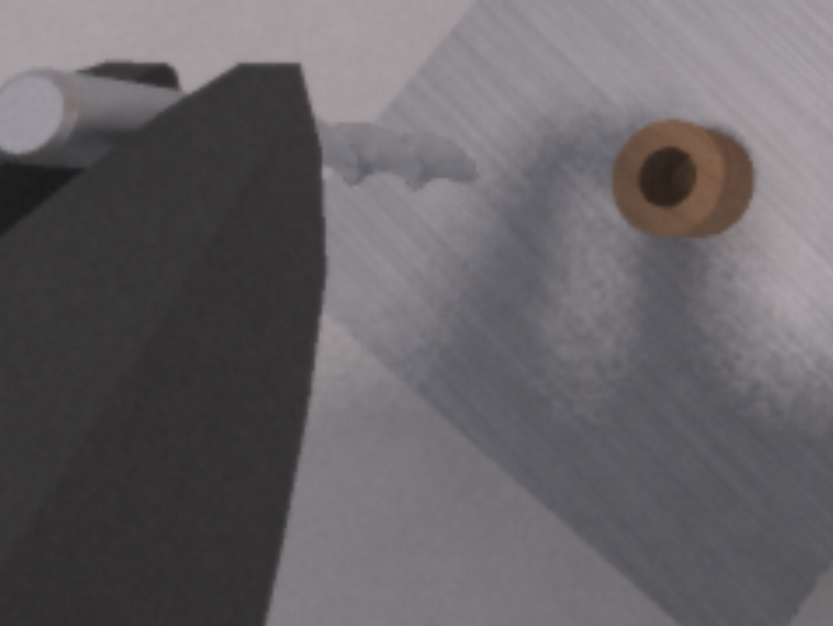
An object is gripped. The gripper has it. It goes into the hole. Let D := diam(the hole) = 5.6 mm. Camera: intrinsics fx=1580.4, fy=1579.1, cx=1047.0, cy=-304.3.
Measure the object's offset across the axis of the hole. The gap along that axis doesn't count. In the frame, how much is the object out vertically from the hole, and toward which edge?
1.8 mm, toward the bottom edge
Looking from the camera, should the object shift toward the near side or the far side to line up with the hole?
Near side
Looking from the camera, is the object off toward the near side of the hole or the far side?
Far side
